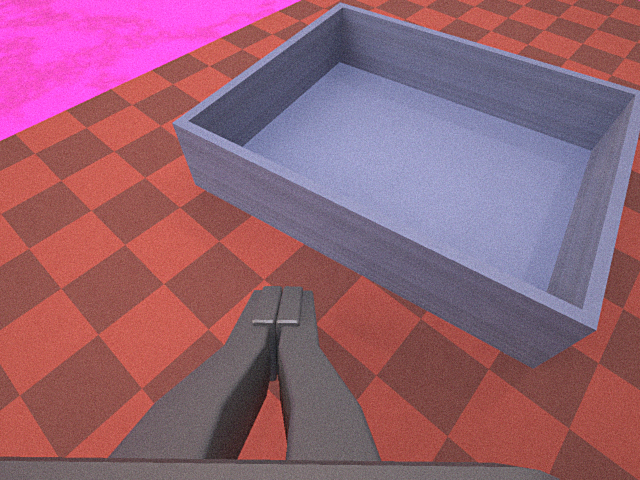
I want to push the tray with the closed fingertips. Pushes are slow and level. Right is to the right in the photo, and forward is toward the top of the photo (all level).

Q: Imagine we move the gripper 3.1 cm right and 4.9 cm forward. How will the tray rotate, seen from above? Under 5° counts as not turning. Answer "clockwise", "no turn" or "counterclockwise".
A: no turn
